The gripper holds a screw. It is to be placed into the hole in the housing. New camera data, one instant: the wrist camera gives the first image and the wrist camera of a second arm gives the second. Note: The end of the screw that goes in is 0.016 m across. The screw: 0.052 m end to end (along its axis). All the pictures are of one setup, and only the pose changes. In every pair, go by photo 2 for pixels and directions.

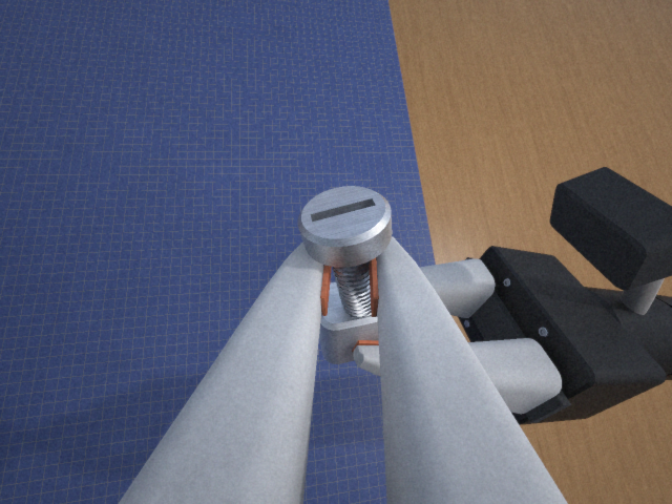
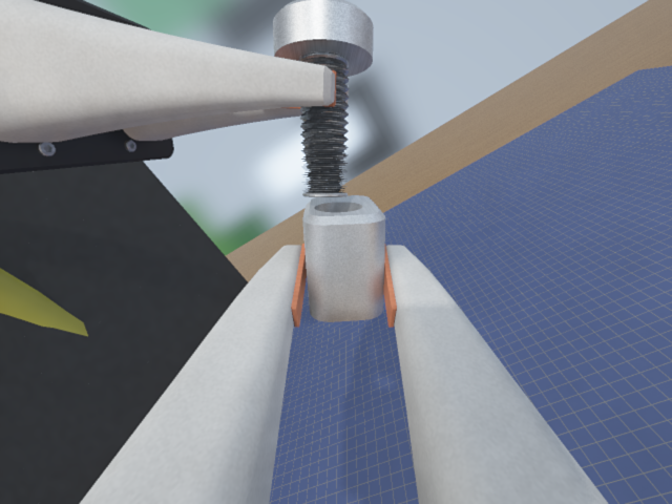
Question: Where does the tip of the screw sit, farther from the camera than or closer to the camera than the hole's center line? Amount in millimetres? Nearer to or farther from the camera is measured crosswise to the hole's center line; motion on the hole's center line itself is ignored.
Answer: farther, 3.1 mm
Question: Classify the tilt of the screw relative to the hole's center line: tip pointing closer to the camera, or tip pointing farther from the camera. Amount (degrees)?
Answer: closer, 8°
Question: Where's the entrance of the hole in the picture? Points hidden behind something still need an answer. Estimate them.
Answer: x=338, y=206
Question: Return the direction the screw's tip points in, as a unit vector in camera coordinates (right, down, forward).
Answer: [0.00, 0.98, 0.21]

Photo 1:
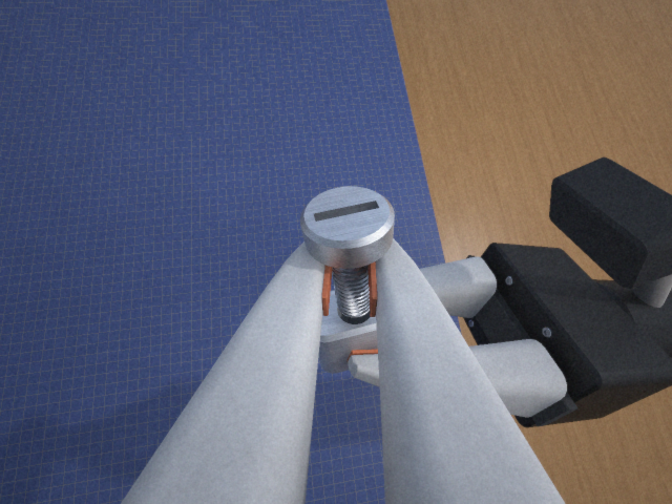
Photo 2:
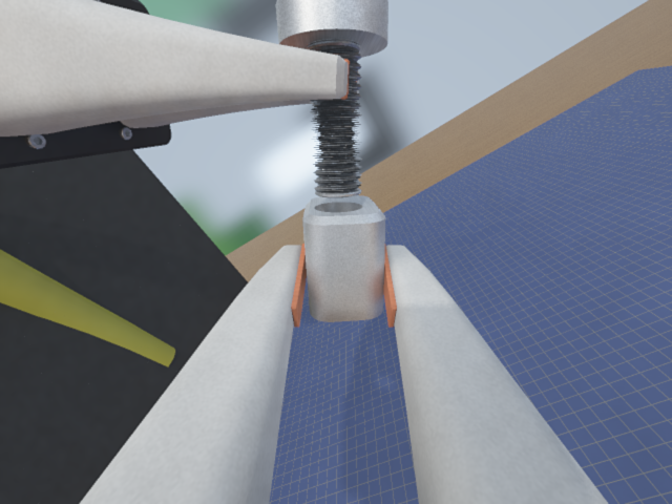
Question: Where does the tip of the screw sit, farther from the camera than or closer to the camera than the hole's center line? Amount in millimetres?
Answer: 0.0 mm
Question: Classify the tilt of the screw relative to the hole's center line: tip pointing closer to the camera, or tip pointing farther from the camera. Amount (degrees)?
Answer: 0°
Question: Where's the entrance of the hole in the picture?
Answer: x=338, y=206
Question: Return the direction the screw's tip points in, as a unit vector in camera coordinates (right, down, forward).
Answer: [0.02, 0.94, 0.34]
